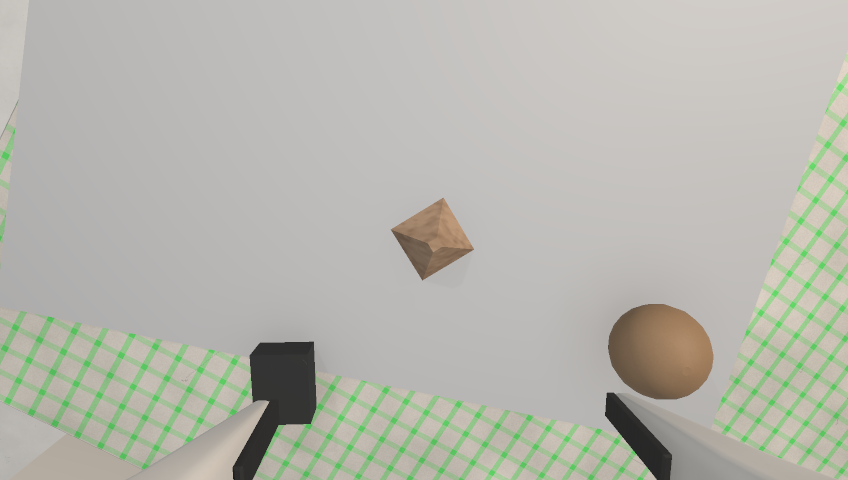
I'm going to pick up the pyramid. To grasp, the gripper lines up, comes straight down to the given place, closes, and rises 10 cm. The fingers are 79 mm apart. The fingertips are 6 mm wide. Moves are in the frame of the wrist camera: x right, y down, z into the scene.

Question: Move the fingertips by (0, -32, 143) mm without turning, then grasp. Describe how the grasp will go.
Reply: It slips out of the fingers as they lift.
